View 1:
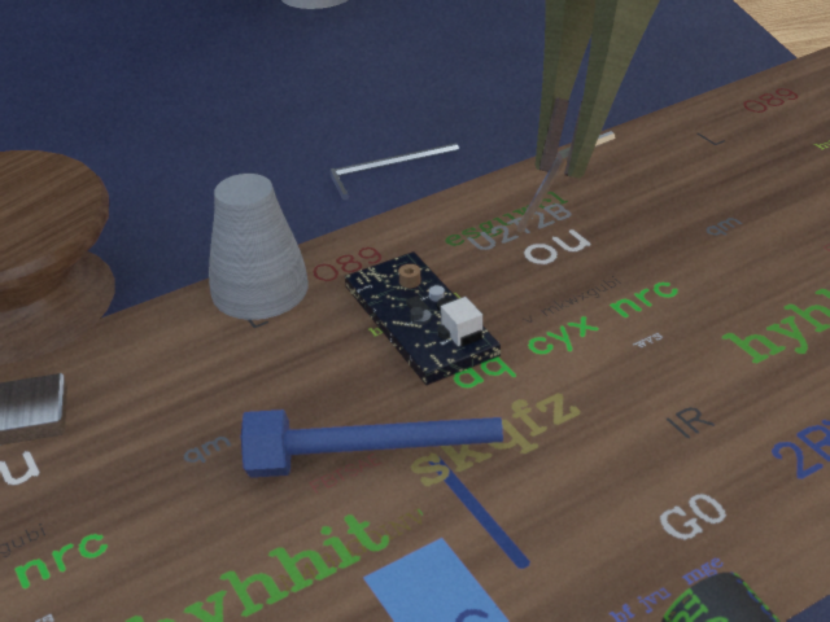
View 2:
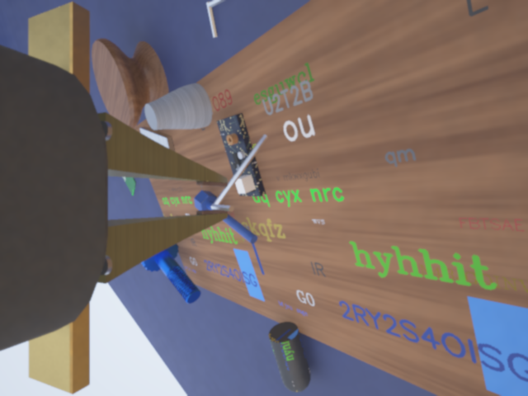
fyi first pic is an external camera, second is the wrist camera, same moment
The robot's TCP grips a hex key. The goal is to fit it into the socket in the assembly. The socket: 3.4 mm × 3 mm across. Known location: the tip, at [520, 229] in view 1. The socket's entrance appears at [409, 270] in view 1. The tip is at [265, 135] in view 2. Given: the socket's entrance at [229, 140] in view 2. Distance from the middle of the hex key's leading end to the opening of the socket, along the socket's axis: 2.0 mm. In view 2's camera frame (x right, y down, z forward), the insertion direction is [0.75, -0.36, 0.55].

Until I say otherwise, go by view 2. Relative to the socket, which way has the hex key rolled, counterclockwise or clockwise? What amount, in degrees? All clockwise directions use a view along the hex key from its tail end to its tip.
Can't tell exactly from this view: probably between 31° clockwise and 16° counterclockwise. A closer look or another angle would help.

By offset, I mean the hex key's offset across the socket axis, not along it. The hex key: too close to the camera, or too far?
Too close

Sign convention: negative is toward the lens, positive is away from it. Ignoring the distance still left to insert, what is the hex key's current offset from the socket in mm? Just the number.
-42.0

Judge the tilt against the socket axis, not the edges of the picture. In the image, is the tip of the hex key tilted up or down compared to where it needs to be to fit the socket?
up

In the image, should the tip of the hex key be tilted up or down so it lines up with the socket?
down

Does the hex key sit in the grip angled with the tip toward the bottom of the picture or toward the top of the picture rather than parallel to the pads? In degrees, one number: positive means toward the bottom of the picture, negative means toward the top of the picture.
-52

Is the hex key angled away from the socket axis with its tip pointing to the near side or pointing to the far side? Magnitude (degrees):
Near side, 4°

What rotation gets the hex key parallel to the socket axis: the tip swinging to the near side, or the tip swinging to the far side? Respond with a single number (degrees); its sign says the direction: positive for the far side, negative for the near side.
4
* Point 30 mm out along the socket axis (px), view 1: [404, 195]
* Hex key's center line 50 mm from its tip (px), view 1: [562, 157]
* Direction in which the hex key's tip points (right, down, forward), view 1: [-0.17, 0.38, 0.91]
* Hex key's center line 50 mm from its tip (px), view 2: [216, 204]
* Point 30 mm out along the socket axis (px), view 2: [191, 152]
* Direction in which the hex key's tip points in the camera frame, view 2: [0.52, -0.79, 0.33]
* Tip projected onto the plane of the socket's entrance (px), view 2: [268, 134]
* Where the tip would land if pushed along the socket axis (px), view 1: [520, 234]
